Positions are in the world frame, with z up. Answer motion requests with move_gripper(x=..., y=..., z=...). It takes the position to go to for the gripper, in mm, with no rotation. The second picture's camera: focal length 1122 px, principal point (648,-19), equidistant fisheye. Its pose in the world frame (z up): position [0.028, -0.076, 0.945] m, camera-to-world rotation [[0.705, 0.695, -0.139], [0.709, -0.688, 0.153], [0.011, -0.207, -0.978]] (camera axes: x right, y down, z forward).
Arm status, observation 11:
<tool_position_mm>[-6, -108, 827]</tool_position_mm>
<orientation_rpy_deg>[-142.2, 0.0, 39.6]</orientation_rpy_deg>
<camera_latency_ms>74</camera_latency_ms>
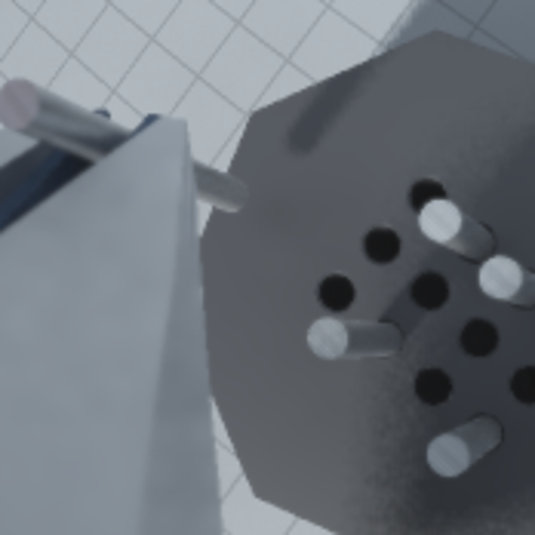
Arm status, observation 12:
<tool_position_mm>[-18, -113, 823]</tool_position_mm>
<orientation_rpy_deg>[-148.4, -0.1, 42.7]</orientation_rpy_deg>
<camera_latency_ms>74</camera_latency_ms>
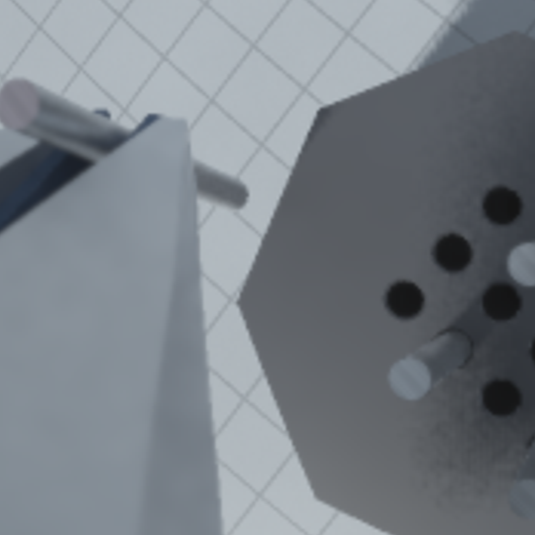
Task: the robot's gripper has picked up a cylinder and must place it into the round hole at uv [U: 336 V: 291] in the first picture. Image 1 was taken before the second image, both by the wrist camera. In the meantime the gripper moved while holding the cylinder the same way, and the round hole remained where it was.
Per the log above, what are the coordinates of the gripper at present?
[-18, -113, 823]
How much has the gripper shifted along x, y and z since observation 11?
[-12, -5, -4]
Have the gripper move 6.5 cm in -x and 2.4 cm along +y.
move_gripper(x=-83, y=-89, z=823)
